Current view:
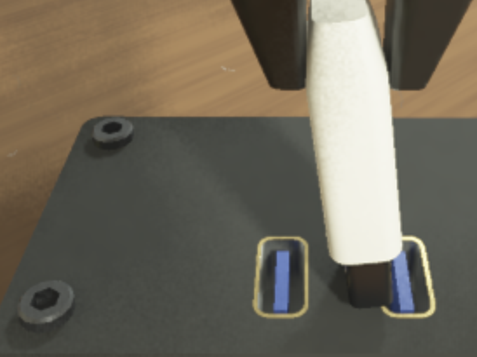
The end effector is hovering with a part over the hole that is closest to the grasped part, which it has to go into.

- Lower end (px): (368, 270)
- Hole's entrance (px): (403, 274)
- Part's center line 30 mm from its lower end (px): (343, 47)
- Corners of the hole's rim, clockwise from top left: (376, 239), (419, 239), (433, 314), (385, 314)
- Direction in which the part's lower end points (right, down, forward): [0.11, 0.88, 0.45]
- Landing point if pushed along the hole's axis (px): (367, 280)
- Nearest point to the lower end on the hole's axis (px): (404, 264)
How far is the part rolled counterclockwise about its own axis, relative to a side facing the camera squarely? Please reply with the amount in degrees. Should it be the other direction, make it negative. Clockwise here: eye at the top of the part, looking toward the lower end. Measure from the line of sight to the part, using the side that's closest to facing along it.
-0.7
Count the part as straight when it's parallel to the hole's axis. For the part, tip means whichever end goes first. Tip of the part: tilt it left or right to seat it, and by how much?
Left by 7.0°
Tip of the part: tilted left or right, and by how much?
Right by 7.0°
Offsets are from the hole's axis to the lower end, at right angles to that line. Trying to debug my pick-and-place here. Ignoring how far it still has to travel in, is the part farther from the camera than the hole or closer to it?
Closer
